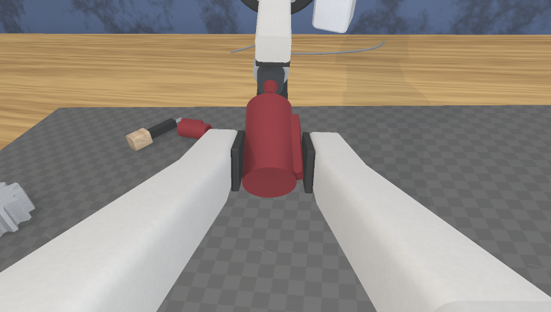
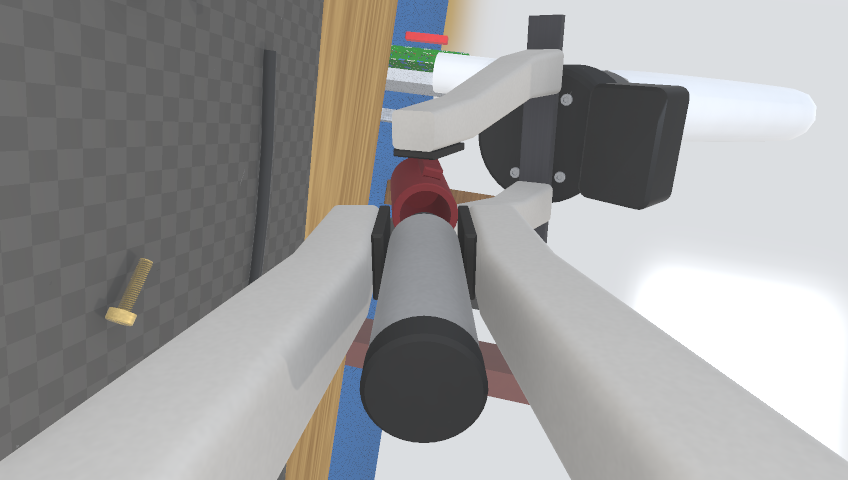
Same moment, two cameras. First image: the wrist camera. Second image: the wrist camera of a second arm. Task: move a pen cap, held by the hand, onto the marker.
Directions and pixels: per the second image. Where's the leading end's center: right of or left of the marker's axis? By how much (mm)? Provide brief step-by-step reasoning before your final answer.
Leading end at (425, 215), marker at (423, 226)
Gap along the axis ≈ 8.9 mm
Pushed straight on, it lands at (425, 227)
Its miss has a component of 1.5 px right
Scale that way ≈ 4.51 px/mm
Offset = 1.5 / 4.51 = 0.3 mm
Answer: 0.3 mm right

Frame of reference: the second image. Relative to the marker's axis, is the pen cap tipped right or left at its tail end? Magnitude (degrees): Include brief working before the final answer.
Leading end at (425, 215)
30 mm back along its center line: (417, 183)
If it were straight, that would be at (425, 186)
The difference has a component of 7.6 px left
At about 3.42 px/mm, that's 7.6 / 3.42 = 2.2 mm
Its tail end leans asin(2.2 / 30) = 4° that way, so its leading end points right
Answer: 4° left

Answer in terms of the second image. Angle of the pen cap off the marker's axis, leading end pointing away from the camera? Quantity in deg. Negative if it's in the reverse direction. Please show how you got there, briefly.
Leading end at (425, 215)
30 mm back along its center line: (417, 183)
If it were straight, that would be at (425, 186)
The difference has a component of 3.3 px towards the camera
At about 3.35 px/mm, that's 3.3 / 3.35 = 1.0 mm
Its tail end leans asin(1.0 / 30) = 2° that way, so its leading end points away from the camera
Answer: +2
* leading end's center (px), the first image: (269, 109)
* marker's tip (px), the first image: (269, 94)
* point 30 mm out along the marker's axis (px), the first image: (267, 155)
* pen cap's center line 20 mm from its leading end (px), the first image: (269, 155)
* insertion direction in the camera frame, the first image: [0.02, -0.74, 0.67]
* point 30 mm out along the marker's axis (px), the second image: (423, 193)
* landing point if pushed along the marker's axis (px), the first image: (269, 94)

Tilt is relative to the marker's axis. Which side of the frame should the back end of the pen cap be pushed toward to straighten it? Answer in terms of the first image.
Left
